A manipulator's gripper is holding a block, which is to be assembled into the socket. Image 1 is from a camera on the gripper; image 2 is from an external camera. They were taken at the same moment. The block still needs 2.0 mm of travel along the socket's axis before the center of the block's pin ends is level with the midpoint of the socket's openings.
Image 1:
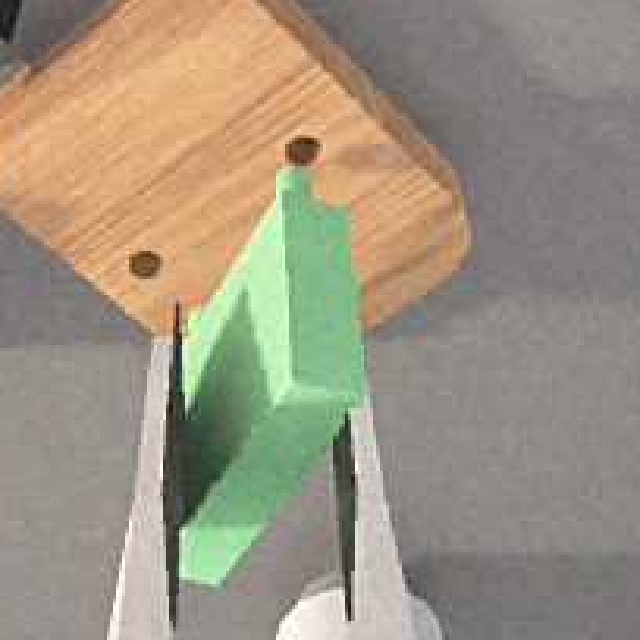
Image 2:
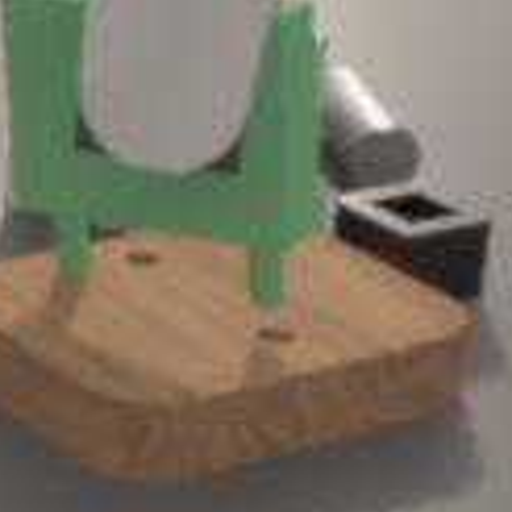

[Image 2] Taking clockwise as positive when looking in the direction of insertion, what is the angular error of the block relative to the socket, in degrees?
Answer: -24°
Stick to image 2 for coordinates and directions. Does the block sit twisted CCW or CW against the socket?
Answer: It sits twisted 24° CCW.
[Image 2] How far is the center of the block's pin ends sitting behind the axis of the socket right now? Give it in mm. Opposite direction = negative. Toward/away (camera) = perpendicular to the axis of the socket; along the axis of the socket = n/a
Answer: -3.3
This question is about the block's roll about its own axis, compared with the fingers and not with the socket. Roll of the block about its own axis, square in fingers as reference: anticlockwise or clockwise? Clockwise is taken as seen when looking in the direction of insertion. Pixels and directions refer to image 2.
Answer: Clockwise
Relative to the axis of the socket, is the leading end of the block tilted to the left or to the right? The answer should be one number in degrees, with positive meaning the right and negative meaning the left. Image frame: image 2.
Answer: 7
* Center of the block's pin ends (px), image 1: (247,247)
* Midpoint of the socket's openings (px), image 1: (222,210)
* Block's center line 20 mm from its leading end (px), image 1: (249,350)
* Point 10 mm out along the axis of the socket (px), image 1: (222,252)
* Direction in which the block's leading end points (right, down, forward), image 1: [-0.06, -0.65, 0.76]
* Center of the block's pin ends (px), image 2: (167,288)
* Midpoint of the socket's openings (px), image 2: (206,296)
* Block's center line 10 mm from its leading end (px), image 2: (164,222)
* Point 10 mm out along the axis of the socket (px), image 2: (212,231)
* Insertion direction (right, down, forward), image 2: [-0.05, 0.94, 0.35]
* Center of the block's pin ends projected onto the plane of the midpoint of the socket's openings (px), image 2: (166,301)
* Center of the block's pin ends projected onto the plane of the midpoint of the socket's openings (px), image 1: (247,238)
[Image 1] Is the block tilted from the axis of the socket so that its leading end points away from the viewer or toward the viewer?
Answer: Toward
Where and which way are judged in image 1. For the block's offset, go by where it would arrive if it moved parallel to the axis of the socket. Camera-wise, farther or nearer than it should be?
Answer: Farther
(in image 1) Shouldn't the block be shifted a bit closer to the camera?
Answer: Yes
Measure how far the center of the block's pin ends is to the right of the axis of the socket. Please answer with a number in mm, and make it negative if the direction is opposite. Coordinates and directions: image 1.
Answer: 3.6
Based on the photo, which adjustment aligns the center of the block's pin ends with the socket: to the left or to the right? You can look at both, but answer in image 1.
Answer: Left
